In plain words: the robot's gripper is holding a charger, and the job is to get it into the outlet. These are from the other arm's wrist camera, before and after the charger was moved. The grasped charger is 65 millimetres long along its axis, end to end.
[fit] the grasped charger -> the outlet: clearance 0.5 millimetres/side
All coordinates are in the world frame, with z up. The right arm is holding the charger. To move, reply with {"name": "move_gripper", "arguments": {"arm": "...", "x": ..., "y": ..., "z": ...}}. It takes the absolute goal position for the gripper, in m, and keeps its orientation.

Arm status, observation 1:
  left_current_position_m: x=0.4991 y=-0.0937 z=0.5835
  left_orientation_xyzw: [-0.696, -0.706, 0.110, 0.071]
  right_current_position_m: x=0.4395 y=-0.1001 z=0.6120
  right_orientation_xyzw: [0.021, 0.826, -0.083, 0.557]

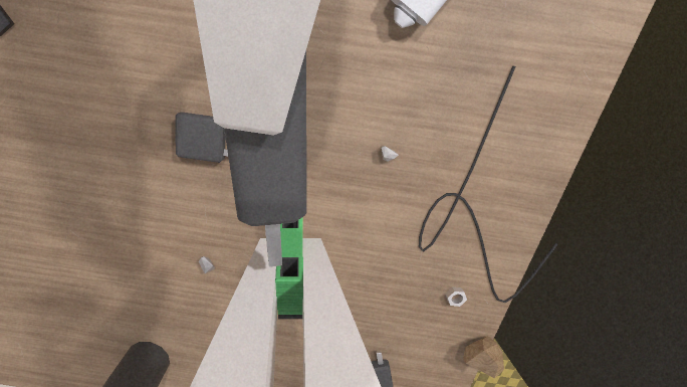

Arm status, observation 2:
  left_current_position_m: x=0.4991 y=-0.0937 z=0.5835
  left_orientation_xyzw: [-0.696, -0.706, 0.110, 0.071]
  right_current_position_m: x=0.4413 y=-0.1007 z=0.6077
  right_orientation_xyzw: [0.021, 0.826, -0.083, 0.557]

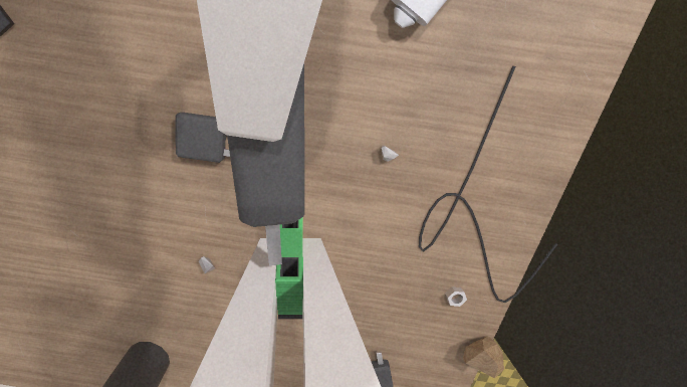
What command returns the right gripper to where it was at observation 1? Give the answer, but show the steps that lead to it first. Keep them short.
Now at x=0.4413 y=-0.1007 z=0.6077
Move by x=-0.0018 y=0.0006 z=0.0043
x: 0.4413 - 0.0018 = 0.4395
y: -0.1007 + 0.0006 = -0.1001
z: 0.6077 + 0.0043 = 0.6120
Answer: {"name": "move_gripper", "arguments": {"arm": "right", "x": 0.4395, "y": -0.1001, "z": 0.6120}}

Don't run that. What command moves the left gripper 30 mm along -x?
{"name": "move_gripper", "arguments": {"arm": "left", "x": 0.4691, "y": -0.0937, "z": 0.5835}}
